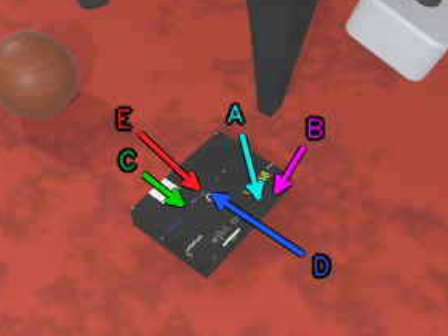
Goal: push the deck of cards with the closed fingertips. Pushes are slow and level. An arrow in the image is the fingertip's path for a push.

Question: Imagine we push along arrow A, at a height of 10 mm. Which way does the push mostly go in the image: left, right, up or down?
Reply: down

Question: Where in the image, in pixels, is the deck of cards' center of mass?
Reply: (212, 199)

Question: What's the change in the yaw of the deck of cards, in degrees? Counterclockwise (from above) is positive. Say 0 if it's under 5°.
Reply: -24
